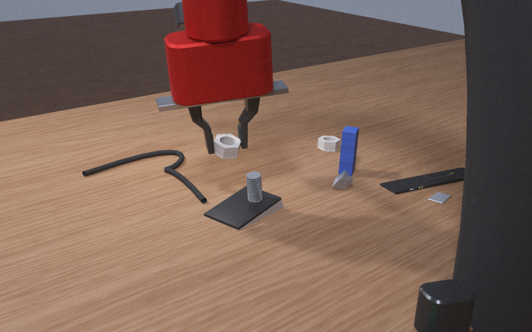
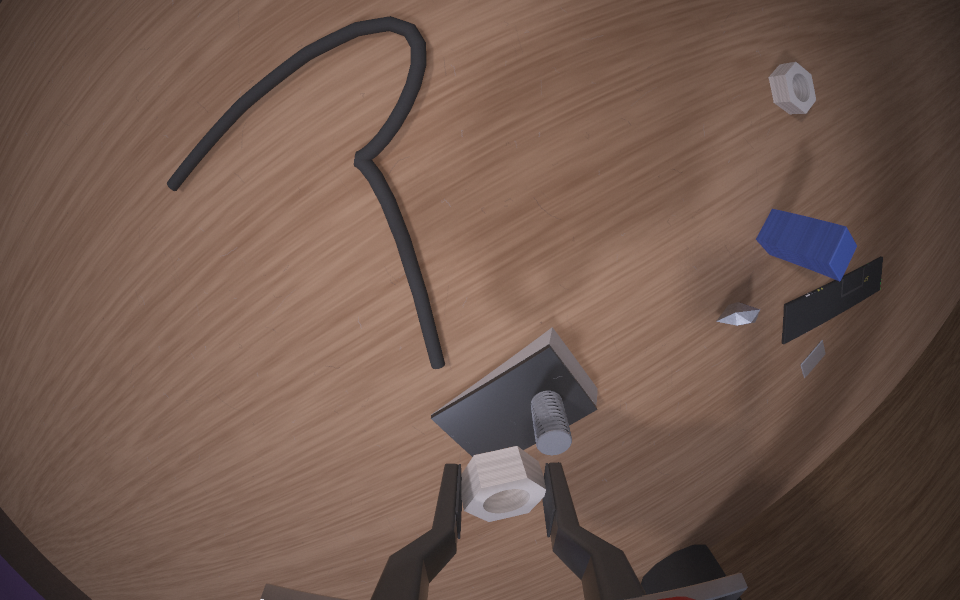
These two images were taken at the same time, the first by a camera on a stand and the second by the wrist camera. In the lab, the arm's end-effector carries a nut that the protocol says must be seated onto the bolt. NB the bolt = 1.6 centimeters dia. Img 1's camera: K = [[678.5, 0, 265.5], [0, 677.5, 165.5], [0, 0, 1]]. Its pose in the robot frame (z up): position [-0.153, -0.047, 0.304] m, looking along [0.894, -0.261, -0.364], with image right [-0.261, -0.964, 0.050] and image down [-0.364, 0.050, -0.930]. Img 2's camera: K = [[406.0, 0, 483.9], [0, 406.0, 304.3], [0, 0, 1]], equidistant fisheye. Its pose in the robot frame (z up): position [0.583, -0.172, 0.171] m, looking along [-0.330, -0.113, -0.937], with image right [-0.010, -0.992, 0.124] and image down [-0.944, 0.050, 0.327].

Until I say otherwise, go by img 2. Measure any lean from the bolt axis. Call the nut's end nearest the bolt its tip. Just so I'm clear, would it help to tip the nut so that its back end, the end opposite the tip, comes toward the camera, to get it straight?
Yes
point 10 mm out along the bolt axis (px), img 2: (557, 460)
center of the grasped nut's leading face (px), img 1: (225, 151)
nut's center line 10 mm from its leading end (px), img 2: (504, 493)
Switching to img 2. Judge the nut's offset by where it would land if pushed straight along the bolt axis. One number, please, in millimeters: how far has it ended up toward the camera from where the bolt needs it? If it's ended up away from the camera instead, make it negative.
+16 mm
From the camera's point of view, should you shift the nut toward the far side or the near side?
The far side
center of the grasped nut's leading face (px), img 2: (498, 470)
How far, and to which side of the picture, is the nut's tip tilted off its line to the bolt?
10° to the left
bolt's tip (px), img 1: (253, 175)
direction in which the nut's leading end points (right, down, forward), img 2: [-0.19, -0.53, 0.82]
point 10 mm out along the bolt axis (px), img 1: (253, 166)
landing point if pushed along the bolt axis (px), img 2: (496, 424)
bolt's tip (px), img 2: (554, 443)
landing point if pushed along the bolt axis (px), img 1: (227, 173)
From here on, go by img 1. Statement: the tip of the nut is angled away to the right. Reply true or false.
false
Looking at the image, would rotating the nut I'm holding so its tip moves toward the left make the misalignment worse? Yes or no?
Yes
